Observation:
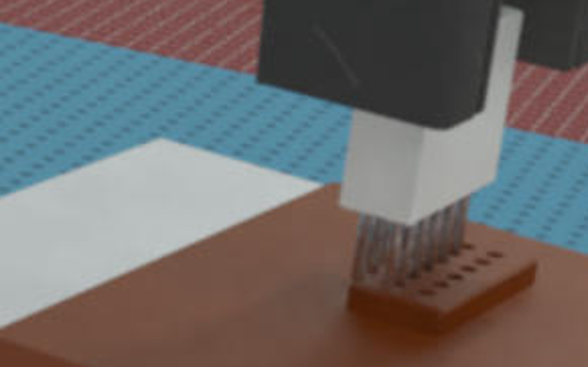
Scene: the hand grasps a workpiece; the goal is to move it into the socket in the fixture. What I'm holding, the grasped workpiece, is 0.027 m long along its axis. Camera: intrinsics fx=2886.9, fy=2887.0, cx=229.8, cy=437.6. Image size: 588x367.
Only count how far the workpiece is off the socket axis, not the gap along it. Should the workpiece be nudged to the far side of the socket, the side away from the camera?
Yes

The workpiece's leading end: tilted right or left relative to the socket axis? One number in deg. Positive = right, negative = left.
0

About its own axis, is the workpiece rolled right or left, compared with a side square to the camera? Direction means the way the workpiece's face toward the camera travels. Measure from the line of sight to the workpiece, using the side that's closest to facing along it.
Left

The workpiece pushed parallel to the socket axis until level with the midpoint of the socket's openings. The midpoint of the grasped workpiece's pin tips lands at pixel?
x=405, y=274

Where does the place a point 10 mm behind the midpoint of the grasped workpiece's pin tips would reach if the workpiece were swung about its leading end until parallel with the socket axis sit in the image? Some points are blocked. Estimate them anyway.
x=421, y=175

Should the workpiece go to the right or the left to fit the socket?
It should go to the right.

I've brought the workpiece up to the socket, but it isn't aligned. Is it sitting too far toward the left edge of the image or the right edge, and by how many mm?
The left edge, 4.2 mm

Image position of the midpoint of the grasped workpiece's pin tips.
x=407, y=265

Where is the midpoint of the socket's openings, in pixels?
x=446, y=268

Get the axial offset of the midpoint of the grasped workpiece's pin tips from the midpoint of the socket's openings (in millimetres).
1.0
